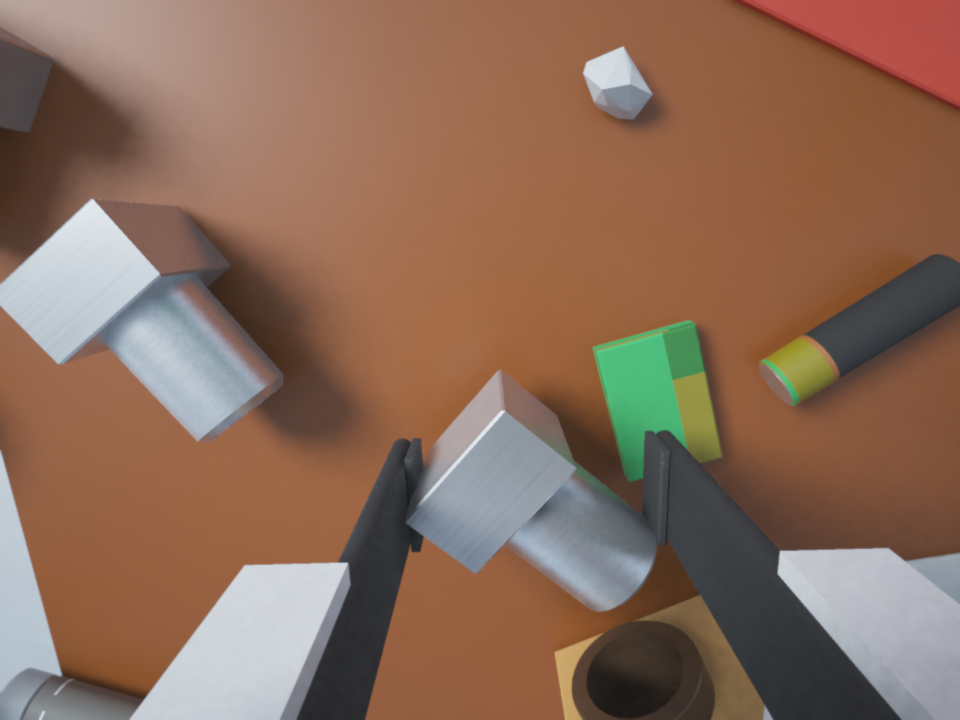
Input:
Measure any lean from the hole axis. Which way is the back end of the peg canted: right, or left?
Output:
It's canted left.
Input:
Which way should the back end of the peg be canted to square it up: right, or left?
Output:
It should be canted right.
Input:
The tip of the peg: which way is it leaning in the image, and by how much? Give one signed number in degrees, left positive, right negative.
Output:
-24°
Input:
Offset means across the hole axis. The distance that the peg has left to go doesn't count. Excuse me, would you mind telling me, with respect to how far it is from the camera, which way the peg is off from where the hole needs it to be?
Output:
Too near the camera
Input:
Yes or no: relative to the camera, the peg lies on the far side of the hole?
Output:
No
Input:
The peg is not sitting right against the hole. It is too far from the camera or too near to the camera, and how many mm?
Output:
Too near to the camera, by 1.1 mm.
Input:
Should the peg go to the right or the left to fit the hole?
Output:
It should go to the left.
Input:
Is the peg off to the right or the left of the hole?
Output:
It's off to the right.
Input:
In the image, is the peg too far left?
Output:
No
